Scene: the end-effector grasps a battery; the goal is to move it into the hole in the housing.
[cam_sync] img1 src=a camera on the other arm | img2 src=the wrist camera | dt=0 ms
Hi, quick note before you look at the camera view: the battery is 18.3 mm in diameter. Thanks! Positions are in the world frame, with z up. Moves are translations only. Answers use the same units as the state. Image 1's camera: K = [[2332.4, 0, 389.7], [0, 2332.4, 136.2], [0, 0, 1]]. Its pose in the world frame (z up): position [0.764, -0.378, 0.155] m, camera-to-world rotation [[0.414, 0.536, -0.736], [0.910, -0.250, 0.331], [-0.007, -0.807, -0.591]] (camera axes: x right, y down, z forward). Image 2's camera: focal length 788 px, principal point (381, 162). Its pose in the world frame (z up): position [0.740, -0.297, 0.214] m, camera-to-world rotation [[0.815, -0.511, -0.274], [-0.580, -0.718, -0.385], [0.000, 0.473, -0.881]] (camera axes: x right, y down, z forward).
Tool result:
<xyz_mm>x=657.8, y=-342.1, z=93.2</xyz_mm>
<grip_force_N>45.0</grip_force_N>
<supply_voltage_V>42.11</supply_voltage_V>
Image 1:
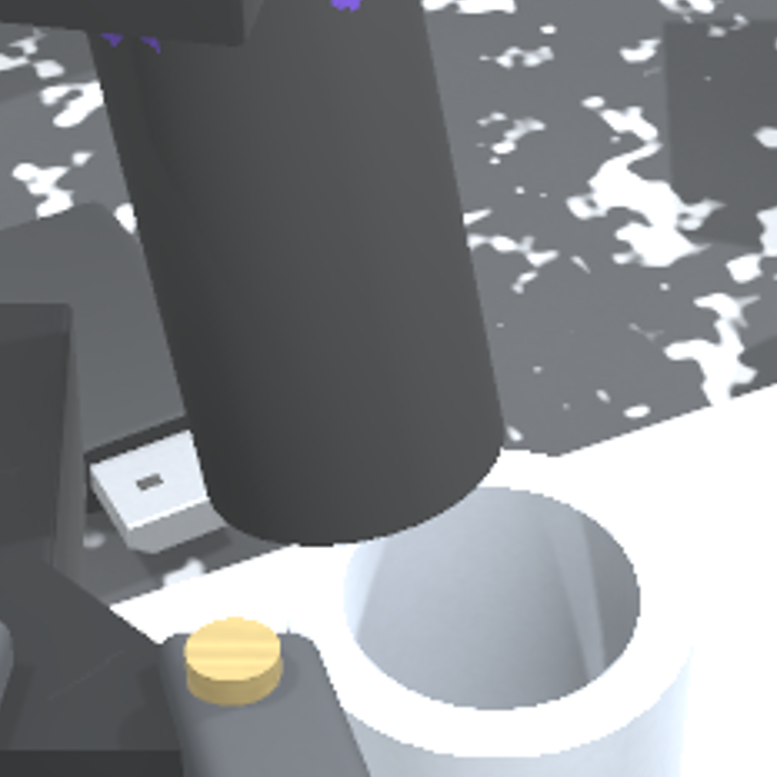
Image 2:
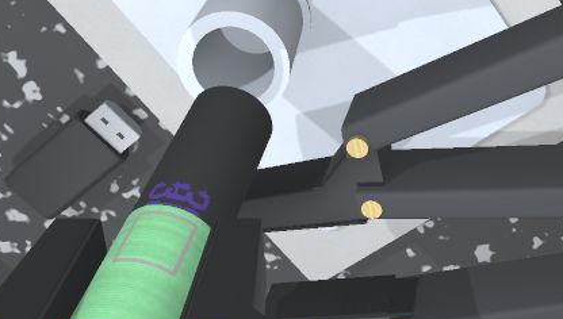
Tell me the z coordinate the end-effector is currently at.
93.2
